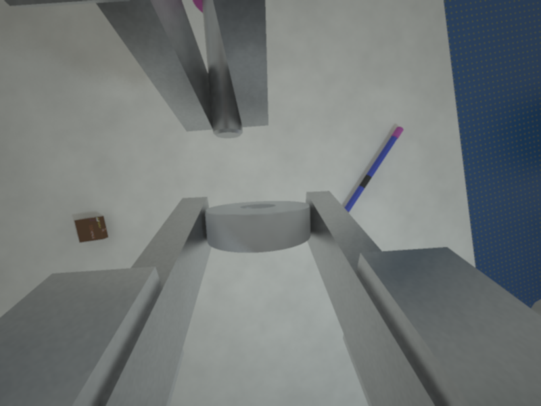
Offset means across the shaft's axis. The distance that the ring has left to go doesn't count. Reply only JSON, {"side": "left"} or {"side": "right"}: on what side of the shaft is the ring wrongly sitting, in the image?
{"side": "right"}

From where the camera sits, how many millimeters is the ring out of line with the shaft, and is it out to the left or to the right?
9.7 mm, to the right

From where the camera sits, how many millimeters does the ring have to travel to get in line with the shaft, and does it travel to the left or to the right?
9.7 mm, to the left

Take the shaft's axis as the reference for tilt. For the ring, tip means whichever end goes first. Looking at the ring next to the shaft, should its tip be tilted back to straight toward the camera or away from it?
Its tip should be tilted back away from the camera.

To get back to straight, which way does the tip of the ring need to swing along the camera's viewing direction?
Away from the camera

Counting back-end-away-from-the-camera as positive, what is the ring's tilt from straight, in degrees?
2 degrees
